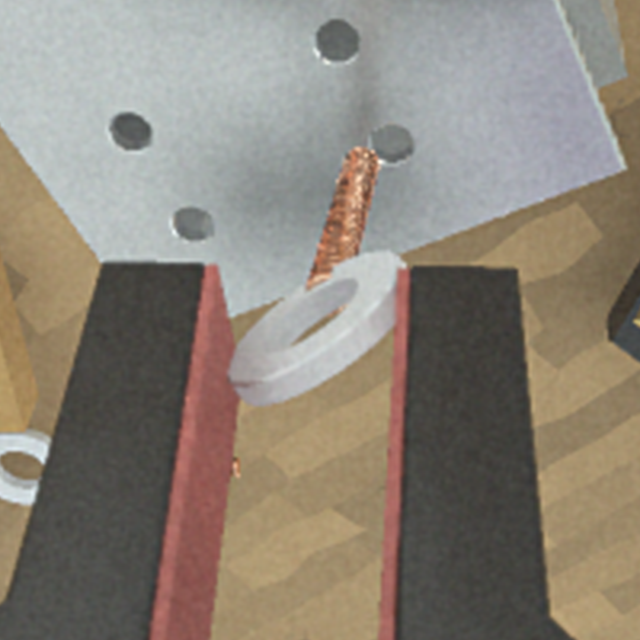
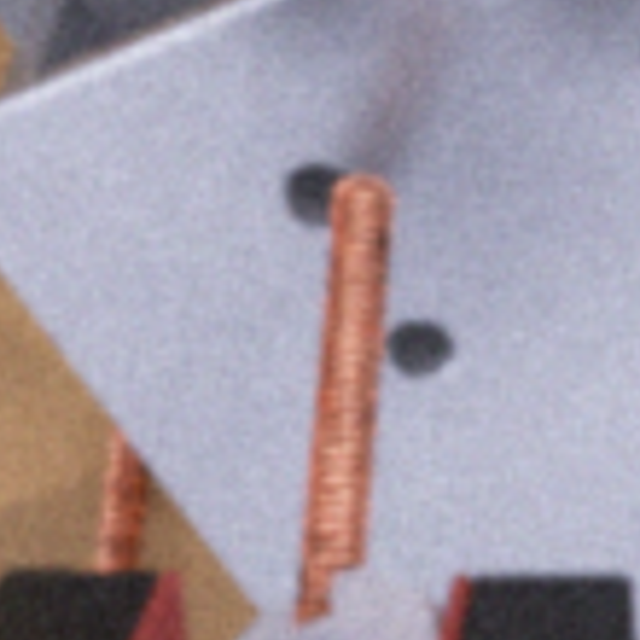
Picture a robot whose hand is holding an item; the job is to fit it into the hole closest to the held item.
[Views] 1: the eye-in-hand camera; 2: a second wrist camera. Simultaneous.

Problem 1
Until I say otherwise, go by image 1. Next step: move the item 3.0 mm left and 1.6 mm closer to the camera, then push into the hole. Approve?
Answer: Not yet. That move goes the wrong way. Swing the item's tail end 3° right and 11° farther from the camera, pivoting on its tip. Shift the item 3.0 mm right and 1.6 mm closer to the camera. Then push it straight in.
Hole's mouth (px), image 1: (391, 144)
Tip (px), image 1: (362, 163)
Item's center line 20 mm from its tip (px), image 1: (343, 232)
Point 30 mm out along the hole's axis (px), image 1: (377, 307)
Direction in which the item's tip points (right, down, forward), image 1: [0.08, -0.52, 0.85]
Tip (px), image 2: (365, 196)
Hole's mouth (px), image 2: (320, 197)
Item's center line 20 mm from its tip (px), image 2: (344, 436)
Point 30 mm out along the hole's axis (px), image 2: (255, 494)
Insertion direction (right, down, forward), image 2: [0.02, -0.70, 0.71]
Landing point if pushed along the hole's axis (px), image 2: (368, 180)
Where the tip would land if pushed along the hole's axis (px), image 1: (362, 154)
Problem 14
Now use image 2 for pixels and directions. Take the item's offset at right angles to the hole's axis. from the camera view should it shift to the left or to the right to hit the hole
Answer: to the left
